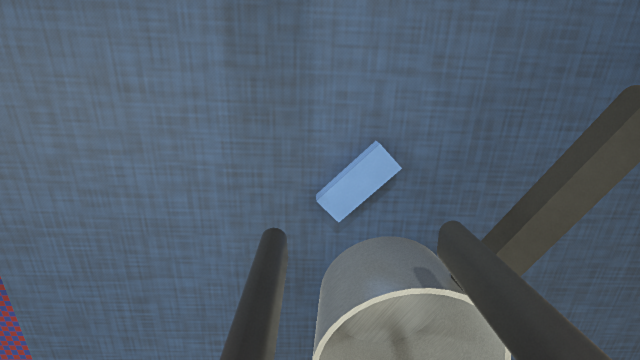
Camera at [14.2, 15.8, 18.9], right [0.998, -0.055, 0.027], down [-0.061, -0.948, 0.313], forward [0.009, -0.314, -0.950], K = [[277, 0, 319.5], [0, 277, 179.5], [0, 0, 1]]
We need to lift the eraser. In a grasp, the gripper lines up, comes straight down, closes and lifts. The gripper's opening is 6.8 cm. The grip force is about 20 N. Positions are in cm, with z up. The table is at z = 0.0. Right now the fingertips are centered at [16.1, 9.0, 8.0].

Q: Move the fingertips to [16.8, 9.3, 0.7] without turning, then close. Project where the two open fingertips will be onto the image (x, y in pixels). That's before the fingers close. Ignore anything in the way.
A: [306, 186] and [403, 182]

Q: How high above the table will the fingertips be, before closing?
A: 0.7 cm

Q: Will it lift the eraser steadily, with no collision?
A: Yes.

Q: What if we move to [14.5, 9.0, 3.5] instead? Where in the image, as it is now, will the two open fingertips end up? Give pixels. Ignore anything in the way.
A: [267, 208] and [379, 204]

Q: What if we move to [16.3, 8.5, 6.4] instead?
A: [295, 238] and [427, 233]

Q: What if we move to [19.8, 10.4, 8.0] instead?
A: [371, 215] and [525, 209]

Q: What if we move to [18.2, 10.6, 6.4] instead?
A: [330, 199] and [468, 194]

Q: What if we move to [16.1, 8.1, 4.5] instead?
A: [294, 228] and [410, 223]

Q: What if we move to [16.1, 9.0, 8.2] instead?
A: [287, 250] and [439, 244]
